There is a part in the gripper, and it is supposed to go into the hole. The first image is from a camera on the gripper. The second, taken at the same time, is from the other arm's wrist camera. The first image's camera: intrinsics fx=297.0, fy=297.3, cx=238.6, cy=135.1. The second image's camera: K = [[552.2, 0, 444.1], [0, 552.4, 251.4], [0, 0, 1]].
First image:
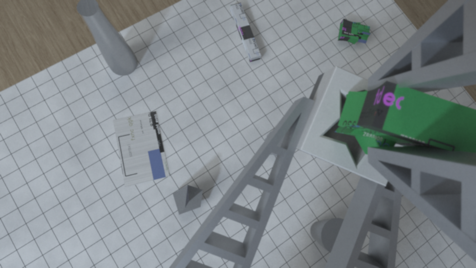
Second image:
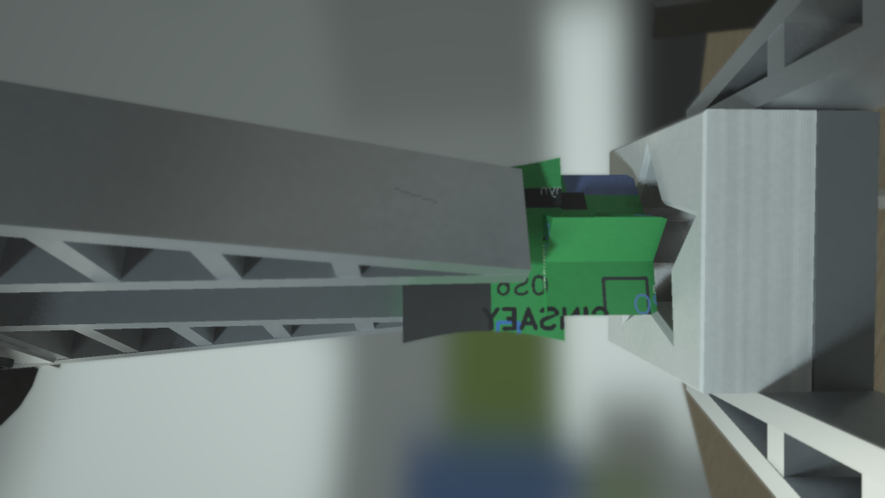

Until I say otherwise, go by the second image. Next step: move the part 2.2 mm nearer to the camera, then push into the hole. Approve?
No. Roll the part 5.8° clockwise, as seen from its rear end. Then make that move, and push it straight in.
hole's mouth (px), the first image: x=361, y=126
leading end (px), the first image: x=364, y=121
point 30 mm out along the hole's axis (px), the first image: x=407, y=127
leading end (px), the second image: x=636, y=250
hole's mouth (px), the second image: x=645, y=249
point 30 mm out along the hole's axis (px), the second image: x=461, y=249
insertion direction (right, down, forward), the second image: [1.00, 0.00, 0.05]
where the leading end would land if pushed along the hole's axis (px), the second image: x=640, y=250
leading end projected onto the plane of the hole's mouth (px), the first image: x=363, y=121

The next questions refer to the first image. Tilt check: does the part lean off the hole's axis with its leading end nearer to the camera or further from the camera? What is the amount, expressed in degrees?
0.3° further
